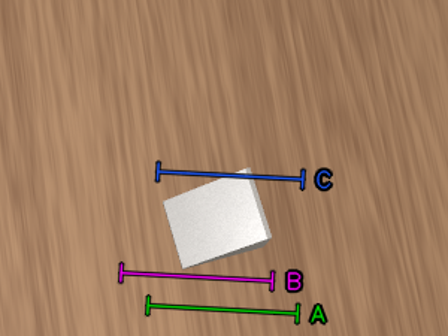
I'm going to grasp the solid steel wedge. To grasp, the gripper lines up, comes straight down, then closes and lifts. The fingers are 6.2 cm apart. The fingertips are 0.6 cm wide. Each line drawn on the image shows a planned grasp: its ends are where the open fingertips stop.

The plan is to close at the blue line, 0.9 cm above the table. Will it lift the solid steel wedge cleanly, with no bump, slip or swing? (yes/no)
no
